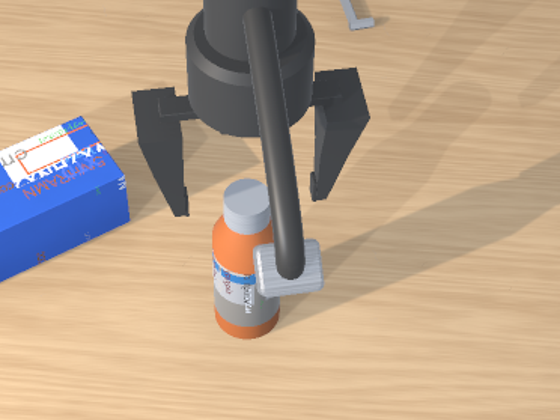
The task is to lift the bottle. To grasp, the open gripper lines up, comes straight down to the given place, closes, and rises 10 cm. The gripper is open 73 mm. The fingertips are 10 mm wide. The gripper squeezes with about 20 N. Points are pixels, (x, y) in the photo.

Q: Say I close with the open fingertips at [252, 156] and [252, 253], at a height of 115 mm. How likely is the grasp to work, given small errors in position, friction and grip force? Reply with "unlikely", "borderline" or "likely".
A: likely
